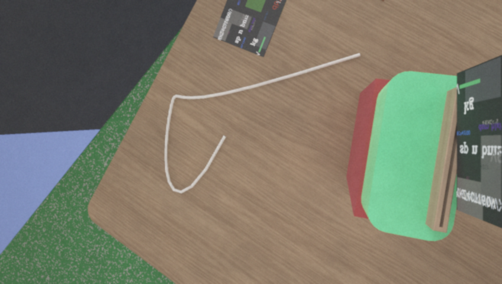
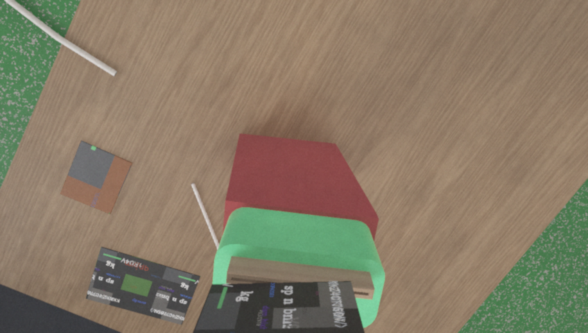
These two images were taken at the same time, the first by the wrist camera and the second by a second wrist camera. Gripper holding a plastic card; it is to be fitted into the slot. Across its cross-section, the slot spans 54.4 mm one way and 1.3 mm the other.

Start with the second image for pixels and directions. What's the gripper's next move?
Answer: Tilt the plastic card's back end 6° further from the camera, pivoting on its tip. Turn it 9° clockwise, as seen from its back end. Move the plastic card 7.4 mm to the right and 1.5 mm further from the camera. Then push it straight in.
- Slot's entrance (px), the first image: (452, 160)
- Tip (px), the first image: (457, 141)
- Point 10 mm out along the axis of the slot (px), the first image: (461, 161)
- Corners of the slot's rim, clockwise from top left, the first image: (461, 94), (464, 95), (443, 224), (439, 224)
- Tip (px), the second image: (281, 283)
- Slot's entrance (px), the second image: (300, 286)
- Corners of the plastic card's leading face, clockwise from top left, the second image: (215, 283), (347, 280), (347, 282), (215, 285)
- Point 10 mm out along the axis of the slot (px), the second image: (300, 302)
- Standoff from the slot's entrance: 0.4 mm
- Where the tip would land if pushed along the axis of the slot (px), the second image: (281, 282)
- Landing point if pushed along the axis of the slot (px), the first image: (457, 141)
